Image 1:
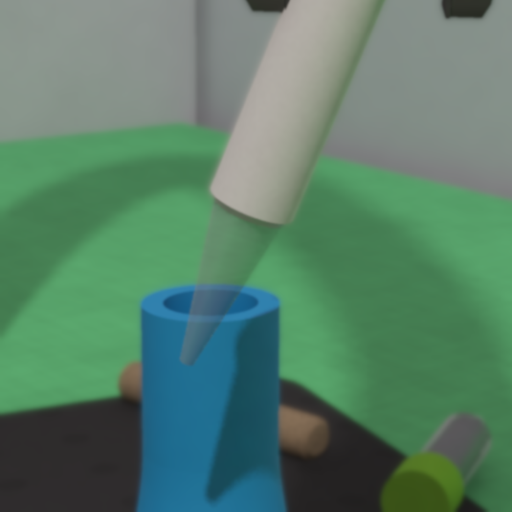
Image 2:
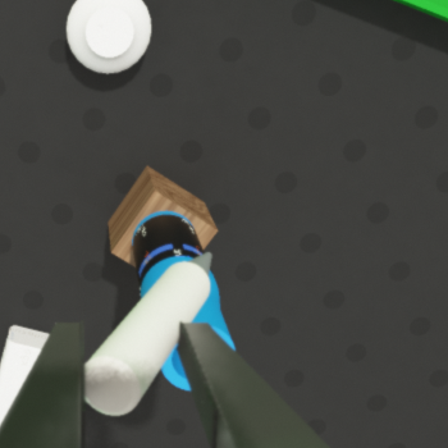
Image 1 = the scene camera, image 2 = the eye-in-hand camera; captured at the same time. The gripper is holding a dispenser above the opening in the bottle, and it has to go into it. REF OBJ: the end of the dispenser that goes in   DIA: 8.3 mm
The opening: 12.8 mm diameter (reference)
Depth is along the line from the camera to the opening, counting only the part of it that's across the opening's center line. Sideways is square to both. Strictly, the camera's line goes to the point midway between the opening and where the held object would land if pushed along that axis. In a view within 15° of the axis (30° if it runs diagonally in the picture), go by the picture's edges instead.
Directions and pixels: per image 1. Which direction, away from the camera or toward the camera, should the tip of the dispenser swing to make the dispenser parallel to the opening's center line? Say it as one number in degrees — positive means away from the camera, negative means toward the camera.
-4
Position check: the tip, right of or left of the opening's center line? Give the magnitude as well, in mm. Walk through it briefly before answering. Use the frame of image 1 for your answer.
Tip at [186, 362], opening at [210, 302]
Gap along the axis ≈ 0.5 mm
Pushed straight in, it lands at [186, 365]
Its miss has a component of 24.4 px left
Scale that way ≈ 7.98 px/mm
Offset = 24.4 / 7.98 = 3.1 mm
Answer: Left, 3.1 mm
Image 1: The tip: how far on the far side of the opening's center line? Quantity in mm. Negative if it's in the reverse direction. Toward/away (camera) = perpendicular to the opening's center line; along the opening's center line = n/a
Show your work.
Image 1: tip at [186, 362], opening at [210, 302]
Image 2: tip at [208, 255], opening at [197, 358]
Let g be the gap along the axis, d the offset away from image 1's camera, and s the offset to the right in image 1
s ≈ -3.1 mm
In image 1 it looks -7.1 mm out along the axis: 0.96 g + 0.28 d = -7.1
In image 2 it looks -22.3 mm out along the axis: 0.49 g + 0.85 d - 0.19 s = -22.3
Solving: g = 0.6 mm, d = -27.2 mm
Answer: -27.2
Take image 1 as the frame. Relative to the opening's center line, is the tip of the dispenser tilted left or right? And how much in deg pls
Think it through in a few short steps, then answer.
Tip at [186, 362]
30 mm back along its center line: [280, 133]
If it were straight, that would be at [184, 112]
The difference has a component of 95.6 px right
At about 8.86 px/mm, that's 95.6 / 8.86 = 10.8 mm
Its tail end leans asin(10.8 / 30) = 21° that way, so its tip points left
Answer: Left, 21°
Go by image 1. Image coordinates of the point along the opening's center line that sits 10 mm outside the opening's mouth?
[210, 230]
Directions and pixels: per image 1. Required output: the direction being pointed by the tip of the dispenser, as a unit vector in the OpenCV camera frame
[-0.40, 0.89, 0.22]
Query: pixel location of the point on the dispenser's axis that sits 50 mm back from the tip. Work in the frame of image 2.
[145, 338]
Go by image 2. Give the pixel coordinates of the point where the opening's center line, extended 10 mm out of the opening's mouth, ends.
[203, 378]
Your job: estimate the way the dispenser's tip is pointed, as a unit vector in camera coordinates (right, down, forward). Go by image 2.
[0.38, -0.34, 0.86]
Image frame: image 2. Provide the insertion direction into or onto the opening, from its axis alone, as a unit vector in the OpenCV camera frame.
[0.02, -0.40, 0.92]
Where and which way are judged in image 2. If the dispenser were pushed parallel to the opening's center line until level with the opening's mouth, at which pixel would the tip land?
[208, 254]
